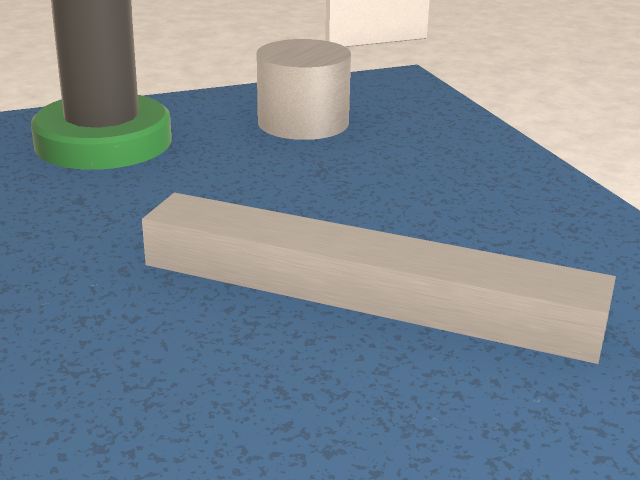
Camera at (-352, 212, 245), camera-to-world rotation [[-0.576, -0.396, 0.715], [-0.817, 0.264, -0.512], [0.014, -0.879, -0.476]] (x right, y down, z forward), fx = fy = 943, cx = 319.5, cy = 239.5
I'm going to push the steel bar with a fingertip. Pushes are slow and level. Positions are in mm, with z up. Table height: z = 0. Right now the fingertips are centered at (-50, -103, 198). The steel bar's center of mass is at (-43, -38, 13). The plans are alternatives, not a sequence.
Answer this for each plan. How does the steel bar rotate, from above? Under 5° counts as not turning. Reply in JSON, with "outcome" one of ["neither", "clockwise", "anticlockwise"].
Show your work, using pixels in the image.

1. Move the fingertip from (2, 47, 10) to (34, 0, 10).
Center of mass: (366, 270)
Path: (166, 288) to (219, 236)
Looking along the push, its line passes 85 mm left of the center of mass.
Pushing on the left turns it clockwise.
Answer: {"outcome": "clockwise"}

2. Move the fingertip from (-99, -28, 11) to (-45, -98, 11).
Center of mass: (366, 270)
Path: (426, 335) to (459, 244)
Looking along the push, its line passes 38 mm right of the center of mass.
Pushing on the right turns it counterclockwise.
Answer: {"outcome": "anticlockwise"}

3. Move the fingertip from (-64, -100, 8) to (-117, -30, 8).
Center of mass: (366, 270)
Path: (488, 263) to (456, 359)
Looking along the push, its line passes 54 mm left of the center of mass.
Pushing on the left turns it clockwise.
Answer: {"outcome": "clockwise"}

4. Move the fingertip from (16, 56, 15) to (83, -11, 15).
Center of mass: (366, 270)
Path: (135, 270) to (192, 187)
Looking along the push, its line passes 108 mm left of the center of mass.
Pushing on the left turns it clockwise.
Answer: {"outcome": "clockwise"}

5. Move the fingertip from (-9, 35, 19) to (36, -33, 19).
Center of mass: (366, 270)
Path: (199, 273) to (269, 203)
Looking along the push, its line passes 69 mm left of the center of mass.
Pushing on the left turns it clockwise.
Answer: {"outcome": "clockwise"}

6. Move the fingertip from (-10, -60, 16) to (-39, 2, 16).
Center of mass: (366, 270)
Path: (360, 228) to (293, 287)
Looking along the push, its line passes 20 mm right of the center of mass.
Pushing on the right turns it counterclockwise.
Answer: {"outcome": "anticlockwise"}
